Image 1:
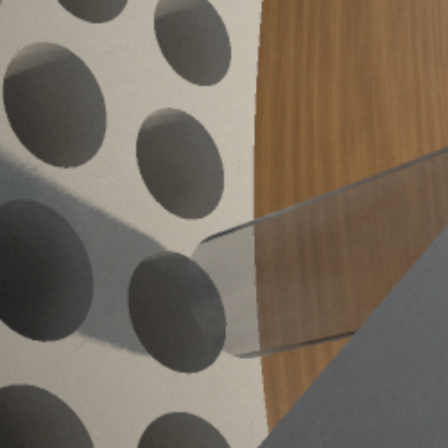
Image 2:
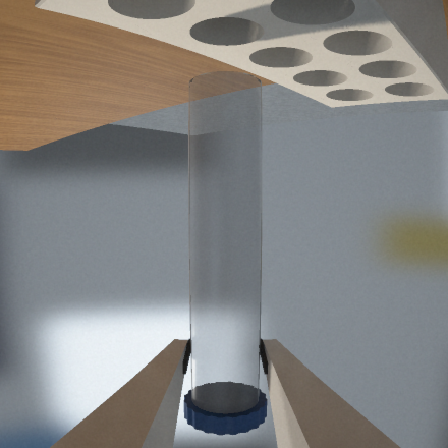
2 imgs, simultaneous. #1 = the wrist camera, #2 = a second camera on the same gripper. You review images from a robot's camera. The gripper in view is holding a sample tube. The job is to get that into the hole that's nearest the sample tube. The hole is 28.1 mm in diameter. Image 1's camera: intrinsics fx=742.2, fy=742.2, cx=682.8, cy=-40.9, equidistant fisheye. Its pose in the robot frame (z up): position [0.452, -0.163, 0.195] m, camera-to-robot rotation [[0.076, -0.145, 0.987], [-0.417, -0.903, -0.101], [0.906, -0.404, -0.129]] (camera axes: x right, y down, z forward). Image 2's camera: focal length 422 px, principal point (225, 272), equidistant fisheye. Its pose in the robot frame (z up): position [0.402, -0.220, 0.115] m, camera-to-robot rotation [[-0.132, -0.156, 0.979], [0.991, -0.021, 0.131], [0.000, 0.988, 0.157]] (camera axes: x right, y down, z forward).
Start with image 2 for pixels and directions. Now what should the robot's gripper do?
Move the sample tube 0.6 mm to the right and 1.5 mm toward the viewer. Then slide it straight in.
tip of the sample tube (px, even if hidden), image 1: (234, 296)
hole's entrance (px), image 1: (178, 311)
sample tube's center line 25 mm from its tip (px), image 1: (313, 273)
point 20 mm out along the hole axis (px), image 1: (230, 298)
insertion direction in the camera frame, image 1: [-0.91, 0.40, 0.13]
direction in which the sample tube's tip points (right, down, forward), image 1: [-0.91, 0.40, 0.13]
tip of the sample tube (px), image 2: (225, 81)
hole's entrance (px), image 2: (226, 32)
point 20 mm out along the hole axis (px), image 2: (226, 80)
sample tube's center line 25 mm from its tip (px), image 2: (225, 145)
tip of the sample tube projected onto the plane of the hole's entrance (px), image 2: (225, 34)
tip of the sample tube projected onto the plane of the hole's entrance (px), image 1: (183, 309)
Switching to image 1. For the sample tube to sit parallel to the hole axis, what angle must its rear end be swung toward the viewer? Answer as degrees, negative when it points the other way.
0
